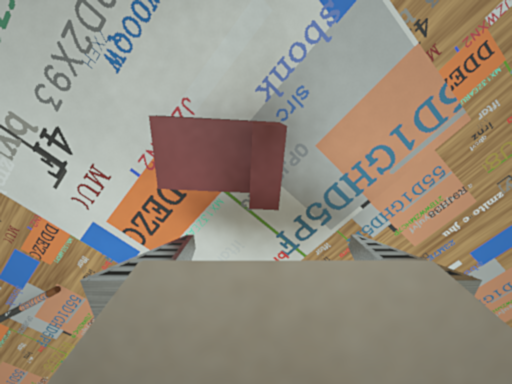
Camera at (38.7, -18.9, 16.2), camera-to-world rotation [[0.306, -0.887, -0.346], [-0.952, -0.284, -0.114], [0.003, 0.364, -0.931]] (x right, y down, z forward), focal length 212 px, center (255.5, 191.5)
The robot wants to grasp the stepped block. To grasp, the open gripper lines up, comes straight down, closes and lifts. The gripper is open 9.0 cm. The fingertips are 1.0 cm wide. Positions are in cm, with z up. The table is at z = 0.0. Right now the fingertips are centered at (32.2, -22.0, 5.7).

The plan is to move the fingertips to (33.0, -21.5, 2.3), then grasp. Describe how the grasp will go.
It's held firmly, and lifts cleanly.

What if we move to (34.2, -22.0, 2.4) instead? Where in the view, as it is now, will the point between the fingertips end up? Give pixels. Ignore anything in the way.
(278, 189)

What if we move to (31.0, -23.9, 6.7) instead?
(297, 276)

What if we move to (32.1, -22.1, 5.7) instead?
(272, 243)

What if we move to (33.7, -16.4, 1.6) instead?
(199, 170)

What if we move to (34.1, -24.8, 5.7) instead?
(330, 225)

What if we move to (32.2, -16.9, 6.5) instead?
(180, 224)

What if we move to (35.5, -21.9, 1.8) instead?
(282, 170)

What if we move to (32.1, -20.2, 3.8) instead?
(243, 218)
